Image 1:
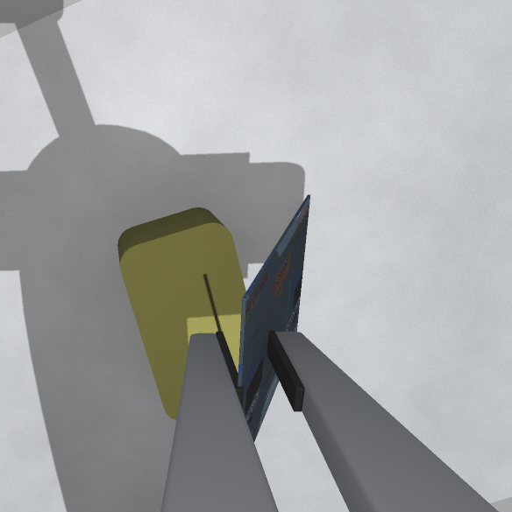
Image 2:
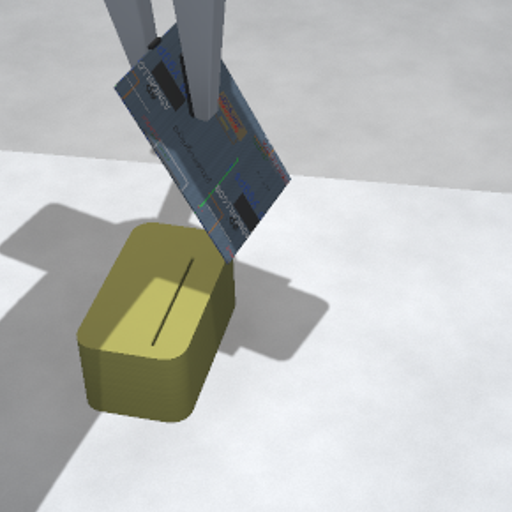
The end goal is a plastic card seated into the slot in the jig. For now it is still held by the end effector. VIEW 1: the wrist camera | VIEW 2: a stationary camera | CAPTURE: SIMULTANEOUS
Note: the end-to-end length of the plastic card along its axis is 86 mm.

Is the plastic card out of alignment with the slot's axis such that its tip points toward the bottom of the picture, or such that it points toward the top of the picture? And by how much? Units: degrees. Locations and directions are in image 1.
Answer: up, 8°

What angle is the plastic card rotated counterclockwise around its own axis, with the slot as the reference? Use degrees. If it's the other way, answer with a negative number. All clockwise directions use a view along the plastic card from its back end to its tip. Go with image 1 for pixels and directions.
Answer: -16

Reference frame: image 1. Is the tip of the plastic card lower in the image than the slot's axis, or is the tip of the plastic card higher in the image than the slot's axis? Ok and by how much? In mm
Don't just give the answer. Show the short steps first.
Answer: Tip at (301, 270), slot at (221, 335)
Gap along the axis ≈ 25.8 mm
Pushed straight in, it lands at (281, 252)
Its miss has a component of 83.3 px toward the top of the picture
Scale that way ≈ 2.39 px/mm
Offset = 83.3 / 2.39 = 34.9 mm
Answer: higher, 34.9 mm

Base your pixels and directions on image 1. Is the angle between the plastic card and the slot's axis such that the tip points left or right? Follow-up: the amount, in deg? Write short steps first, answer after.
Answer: Tip at (301, 270)
50 mm back along its center line: (271, 334)
If it were straight, that would be at (359, 318)
The difference has a component of 78.8 px left
At about 3.61 px/mm, that's 78.8 / 3.61 = 21.8 mm
Its back end leans asin(21.8 / 50) = 26° that way, so its tip points right
Answer: right, 26°

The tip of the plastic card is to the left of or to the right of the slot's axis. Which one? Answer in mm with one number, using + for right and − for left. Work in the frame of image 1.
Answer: 20.9
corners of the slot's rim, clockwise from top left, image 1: (204, 277), (207, 276), (237, 390), (234, 390)
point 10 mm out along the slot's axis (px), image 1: (226, 344)
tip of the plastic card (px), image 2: (260, 220)
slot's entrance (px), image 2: (173, 299)
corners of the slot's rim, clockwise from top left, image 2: (190, 259), (193, 259), (154, 343), (151, 342)
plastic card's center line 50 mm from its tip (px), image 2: (200, 122)
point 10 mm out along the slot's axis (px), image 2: (171, 281)
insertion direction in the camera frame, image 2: [-0.02, 0.78, 0.63]
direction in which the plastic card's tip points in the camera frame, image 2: [0.43, 0.76, 0.49]
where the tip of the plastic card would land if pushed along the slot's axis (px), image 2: (262, 268)

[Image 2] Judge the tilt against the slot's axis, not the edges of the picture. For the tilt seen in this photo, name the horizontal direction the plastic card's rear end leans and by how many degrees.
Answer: Left, 26°

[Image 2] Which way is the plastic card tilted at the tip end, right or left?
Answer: Right
